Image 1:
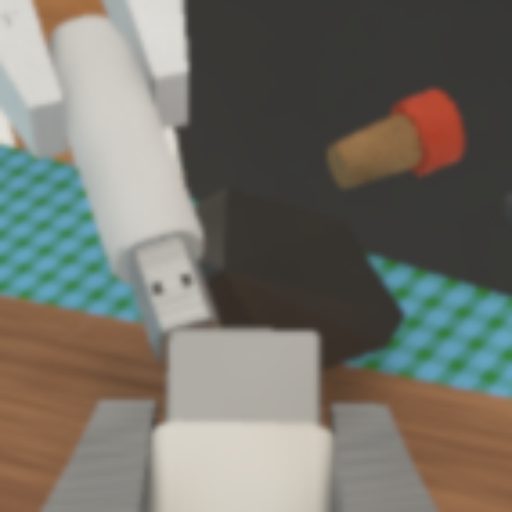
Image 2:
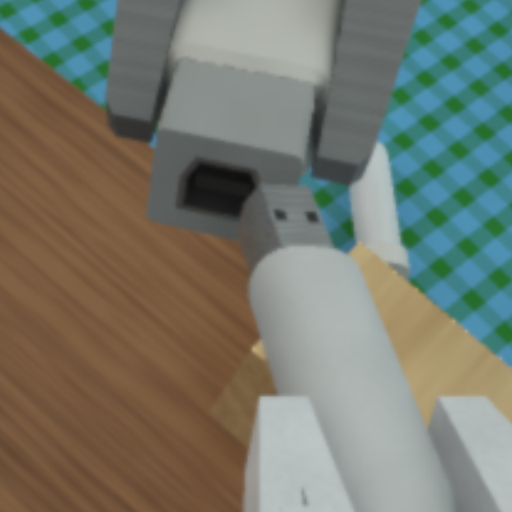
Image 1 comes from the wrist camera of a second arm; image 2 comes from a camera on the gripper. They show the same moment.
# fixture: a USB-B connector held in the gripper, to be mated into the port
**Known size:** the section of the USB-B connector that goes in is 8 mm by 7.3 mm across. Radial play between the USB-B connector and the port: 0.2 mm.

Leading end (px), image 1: (188, 340)
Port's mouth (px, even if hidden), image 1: (243, 375)
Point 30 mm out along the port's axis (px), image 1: (247, 191)
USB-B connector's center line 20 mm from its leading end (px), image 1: (141, 206)
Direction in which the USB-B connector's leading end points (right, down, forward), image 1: [0.30, 0.87, -0.39]
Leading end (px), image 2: (277, 208)
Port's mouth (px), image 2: (221, 190)
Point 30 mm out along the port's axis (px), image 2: (173, 395)
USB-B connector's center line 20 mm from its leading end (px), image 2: (322, 334)
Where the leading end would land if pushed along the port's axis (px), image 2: (280, 189)
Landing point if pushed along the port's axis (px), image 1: (187, 362)
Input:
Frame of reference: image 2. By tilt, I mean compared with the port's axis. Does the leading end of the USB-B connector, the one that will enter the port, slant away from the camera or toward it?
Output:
away
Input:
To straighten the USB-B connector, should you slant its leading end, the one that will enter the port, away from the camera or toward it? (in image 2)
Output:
toward
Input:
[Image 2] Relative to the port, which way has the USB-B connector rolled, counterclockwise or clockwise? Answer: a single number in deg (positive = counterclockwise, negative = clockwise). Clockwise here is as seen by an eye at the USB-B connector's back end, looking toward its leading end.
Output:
-4
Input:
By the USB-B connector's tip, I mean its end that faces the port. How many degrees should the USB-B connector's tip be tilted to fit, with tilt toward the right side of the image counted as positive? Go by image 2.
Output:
19°
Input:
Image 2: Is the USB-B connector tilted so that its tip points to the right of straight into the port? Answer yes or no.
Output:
no
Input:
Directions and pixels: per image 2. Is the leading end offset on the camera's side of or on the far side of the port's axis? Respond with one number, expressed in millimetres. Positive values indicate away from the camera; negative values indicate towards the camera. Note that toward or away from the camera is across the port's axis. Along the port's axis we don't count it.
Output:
-2.3
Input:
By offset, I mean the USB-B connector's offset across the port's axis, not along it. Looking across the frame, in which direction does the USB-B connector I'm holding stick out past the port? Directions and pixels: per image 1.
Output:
To the left.
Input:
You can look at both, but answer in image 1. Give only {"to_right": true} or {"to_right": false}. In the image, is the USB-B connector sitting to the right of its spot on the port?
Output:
{"to_right": false}
